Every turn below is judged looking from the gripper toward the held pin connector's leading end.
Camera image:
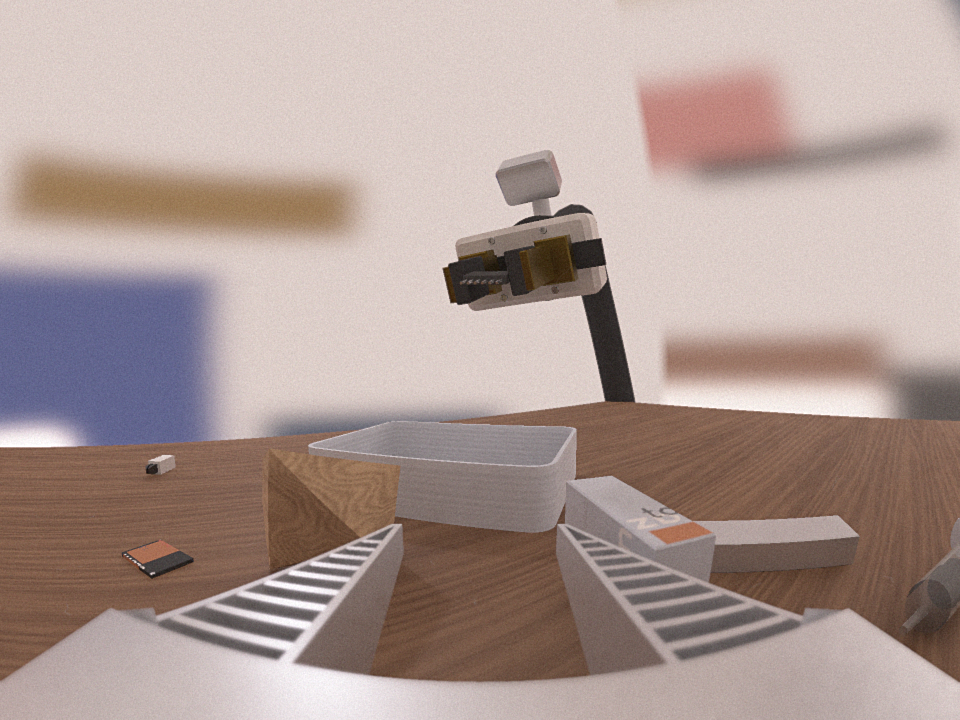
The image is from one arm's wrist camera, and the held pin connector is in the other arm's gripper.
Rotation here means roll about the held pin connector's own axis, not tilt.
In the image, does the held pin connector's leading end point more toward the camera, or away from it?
Toward
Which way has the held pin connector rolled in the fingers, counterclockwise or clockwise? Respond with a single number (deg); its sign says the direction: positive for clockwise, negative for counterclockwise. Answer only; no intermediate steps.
-9.7
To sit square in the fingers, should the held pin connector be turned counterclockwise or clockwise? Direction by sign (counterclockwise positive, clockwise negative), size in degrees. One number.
-9.7
